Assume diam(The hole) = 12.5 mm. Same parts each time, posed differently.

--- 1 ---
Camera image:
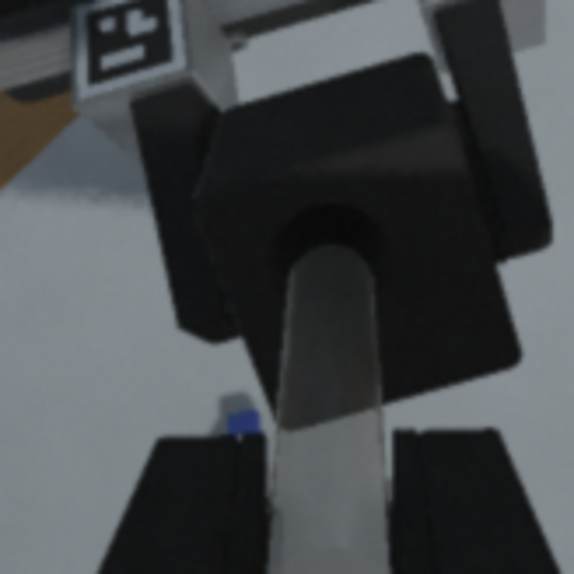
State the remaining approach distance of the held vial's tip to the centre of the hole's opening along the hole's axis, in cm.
0.39 cm

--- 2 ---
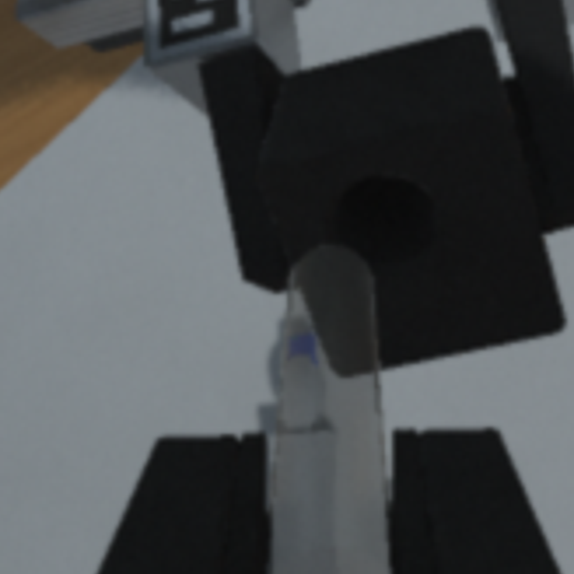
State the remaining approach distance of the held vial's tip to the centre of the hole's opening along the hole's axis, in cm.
0.94 cm

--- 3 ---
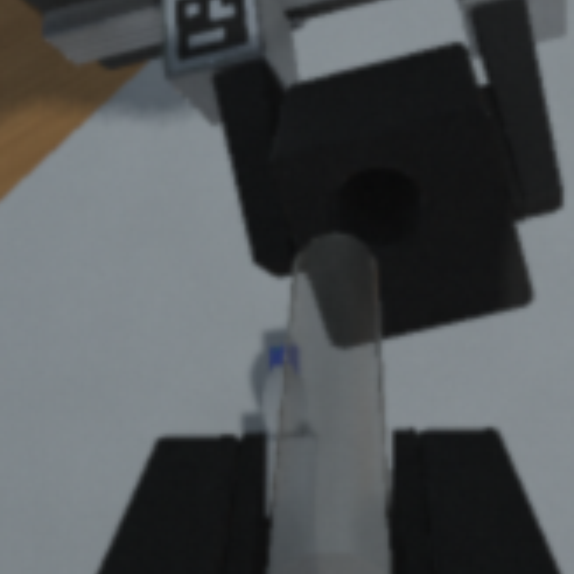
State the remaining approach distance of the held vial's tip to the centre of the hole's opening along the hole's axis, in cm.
2.37 cm

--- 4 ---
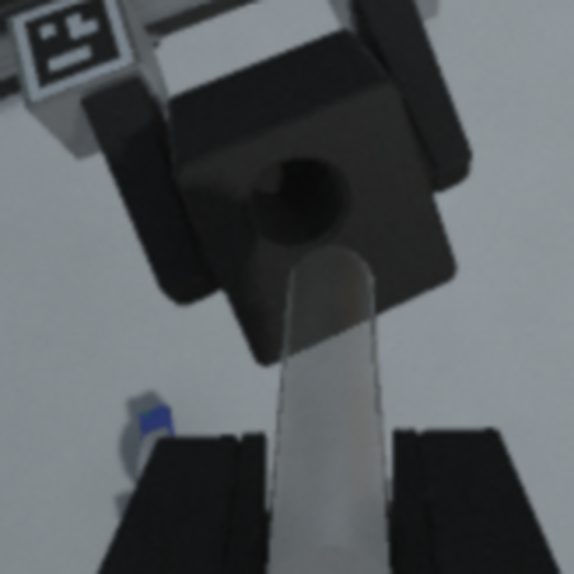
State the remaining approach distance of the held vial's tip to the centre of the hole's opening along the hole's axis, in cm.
1.97 cm

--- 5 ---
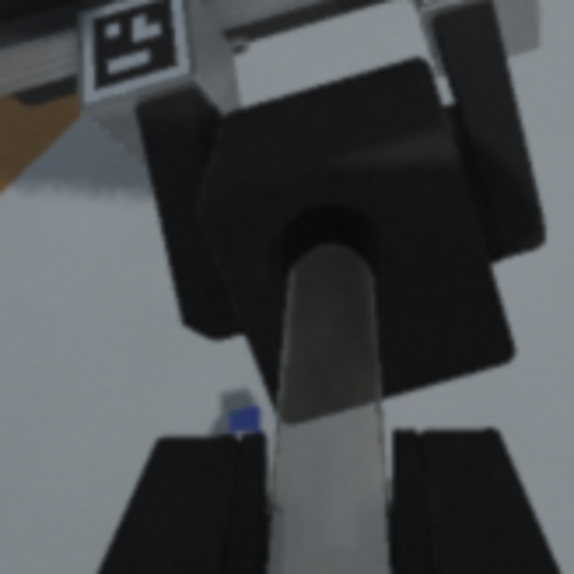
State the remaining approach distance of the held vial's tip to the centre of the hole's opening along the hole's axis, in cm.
0.67 cm
